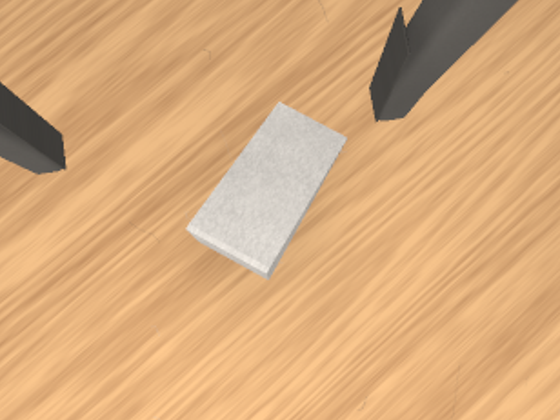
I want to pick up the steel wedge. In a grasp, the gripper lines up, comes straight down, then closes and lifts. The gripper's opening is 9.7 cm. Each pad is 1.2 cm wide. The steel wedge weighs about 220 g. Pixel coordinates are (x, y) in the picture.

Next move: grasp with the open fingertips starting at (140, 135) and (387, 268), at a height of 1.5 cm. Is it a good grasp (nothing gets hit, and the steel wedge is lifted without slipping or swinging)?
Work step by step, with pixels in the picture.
Way in: clear.
The fingers overlap it by 0.7 cm from their tips.
Width at the pads: 2.8 cm
Once gripped, the pads press on it head-on.
Weight: about 220 g
Center of mass: (262, 203), 0.0 cm horizontally from the middle of where it's gripped
The pads can hold that.
Answer: Yes
